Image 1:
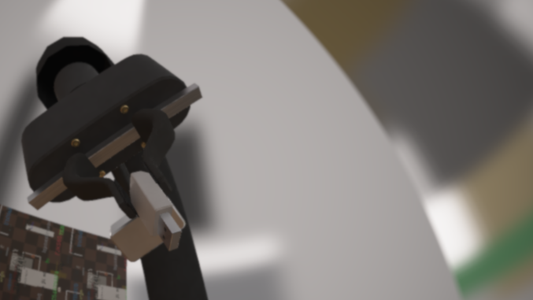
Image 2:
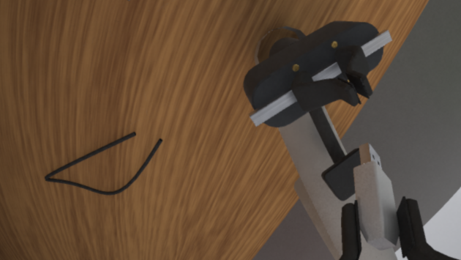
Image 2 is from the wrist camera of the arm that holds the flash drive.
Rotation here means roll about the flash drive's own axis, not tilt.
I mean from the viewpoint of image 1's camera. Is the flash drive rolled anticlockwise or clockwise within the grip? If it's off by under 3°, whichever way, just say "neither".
Clockwise
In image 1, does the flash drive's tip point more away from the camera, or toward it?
Toward
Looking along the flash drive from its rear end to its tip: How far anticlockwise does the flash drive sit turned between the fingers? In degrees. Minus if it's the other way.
+30
